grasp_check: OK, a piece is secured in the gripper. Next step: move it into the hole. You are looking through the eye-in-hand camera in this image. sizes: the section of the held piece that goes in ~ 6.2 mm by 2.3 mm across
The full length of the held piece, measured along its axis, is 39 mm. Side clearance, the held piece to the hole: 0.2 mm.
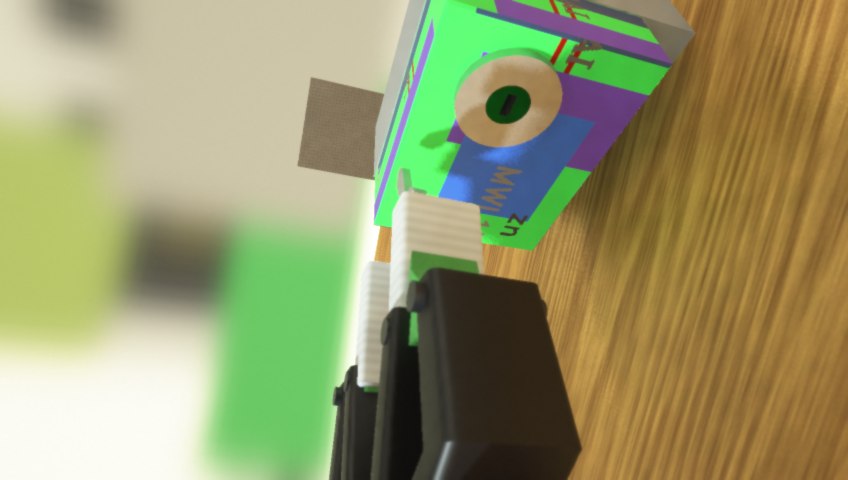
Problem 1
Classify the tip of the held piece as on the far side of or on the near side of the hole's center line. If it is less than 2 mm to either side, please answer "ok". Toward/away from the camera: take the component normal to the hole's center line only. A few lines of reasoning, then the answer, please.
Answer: Tip at (402, 172), hole at (508, 105)
Gap along the axis ≈ 8.3 mm
Pushed straight in, it lands at (402, 152)
Its miss has a component of 31.5 px to the far side
Scale that way ≈ 2.88 px/mm
Offset = 31.5 / 2.88 = 10.9 mm
So: far side

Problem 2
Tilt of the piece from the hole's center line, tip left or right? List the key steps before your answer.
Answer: Tip at (402, 172)
10 mm back along its center line: (404, 191)
If it were straight, that would be at (402, 197)
The difference has a component of 3.1 px right
At about 3.74 px/mm, that's 3.1 / 3.74 = 0.8 mm
Its tail end leans asin(0.8 / 10) = 5° that way, so its tip points left
So: left

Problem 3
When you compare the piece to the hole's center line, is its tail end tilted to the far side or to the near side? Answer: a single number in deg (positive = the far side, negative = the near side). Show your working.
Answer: If it were straight, the piece would be seen about 42° from end-on
It's seen about 31° from end-on
Its tail end leans 42 - 31 = 11° to the near side, so its tip points to the far side
So: -11

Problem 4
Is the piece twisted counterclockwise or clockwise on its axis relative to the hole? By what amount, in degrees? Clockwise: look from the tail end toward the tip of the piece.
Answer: 2° clockwise

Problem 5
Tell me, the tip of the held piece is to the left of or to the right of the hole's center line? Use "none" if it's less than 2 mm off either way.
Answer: left

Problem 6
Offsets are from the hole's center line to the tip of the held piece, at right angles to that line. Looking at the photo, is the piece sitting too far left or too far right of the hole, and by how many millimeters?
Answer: Too far left, 30.9 mm

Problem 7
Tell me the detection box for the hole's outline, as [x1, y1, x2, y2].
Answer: [498, 93, 517, 116]

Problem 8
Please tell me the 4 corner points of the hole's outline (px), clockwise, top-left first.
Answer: (508, 93), (517, 96), (507, 116), (498, 114)

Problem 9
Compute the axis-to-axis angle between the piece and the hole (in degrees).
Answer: 12

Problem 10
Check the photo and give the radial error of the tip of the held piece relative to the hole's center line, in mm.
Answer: 32.8
